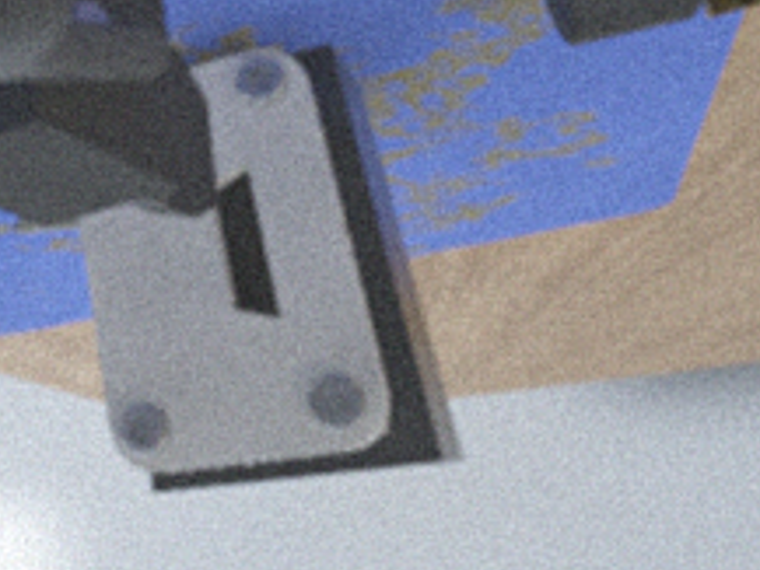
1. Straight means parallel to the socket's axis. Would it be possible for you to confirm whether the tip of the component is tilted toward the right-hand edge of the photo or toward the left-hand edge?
It is tilted toward the right-hand edge.

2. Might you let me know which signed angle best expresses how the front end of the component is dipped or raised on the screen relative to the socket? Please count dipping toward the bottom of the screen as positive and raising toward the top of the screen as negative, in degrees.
+5.1°

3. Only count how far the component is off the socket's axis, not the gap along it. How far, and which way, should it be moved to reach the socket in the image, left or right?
2.2 mm left

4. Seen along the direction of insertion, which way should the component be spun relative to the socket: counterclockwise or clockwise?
It should be spun counterclockwise.

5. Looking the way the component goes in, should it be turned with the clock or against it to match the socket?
Against it

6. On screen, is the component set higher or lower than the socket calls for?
higher

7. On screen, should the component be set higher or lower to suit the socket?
lower
